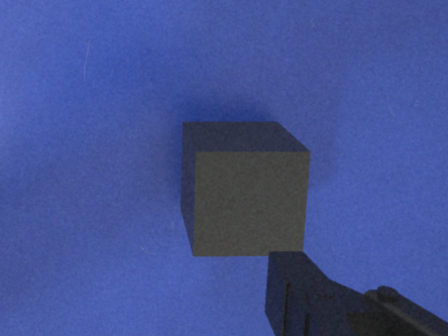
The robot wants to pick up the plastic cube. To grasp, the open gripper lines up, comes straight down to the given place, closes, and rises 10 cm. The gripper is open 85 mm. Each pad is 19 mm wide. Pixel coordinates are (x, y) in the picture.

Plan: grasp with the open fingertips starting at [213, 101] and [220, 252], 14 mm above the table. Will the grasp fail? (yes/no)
no
